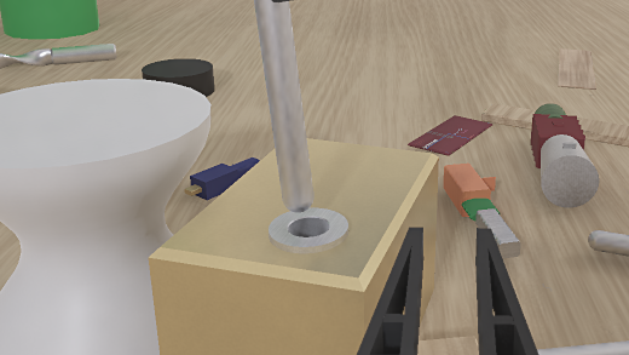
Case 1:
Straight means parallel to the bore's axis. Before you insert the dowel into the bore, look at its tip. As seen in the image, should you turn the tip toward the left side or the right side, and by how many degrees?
The left side, 5 degrees
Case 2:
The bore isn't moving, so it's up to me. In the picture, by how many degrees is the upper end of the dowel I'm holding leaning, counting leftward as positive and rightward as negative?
5°
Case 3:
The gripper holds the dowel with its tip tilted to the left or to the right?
The tip is tilted to the right.
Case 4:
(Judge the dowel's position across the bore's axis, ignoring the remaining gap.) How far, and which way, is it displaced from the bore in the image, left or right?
1.9 mm left
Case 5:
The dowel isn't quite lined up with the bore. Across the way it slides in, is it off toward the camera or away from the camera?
away
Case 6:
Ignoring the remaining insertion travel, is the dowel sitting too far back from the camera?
Yes.
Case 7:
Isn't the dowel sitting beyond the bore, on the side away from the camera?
Yes
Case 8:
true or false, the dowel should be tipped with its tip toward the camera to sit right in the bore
false
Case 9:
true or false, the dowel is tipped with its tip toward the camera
true
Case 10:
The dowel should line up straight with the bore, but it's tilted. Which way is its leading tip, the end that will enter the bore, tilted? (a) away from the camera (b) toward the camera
b
